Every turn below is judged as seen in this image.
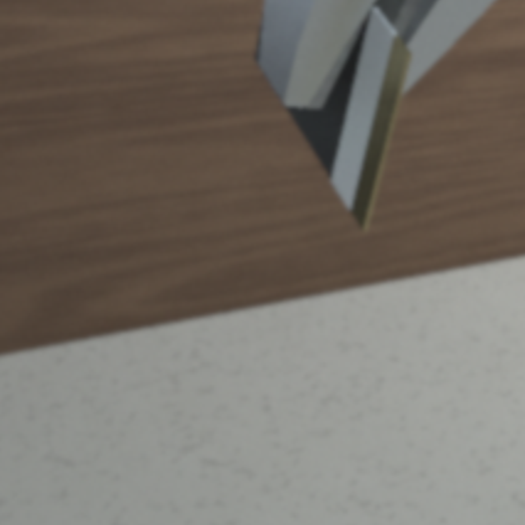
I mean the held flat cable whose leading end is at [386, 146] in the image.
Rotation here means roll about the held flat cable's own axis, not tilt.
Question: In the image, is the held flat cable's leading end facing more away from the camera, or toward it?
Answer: Toward

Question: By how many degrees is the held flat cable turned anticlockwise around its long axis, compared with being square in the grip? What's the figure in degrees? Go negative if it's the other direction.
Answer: 14

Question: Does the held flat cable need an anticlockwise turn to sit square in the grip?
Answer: No
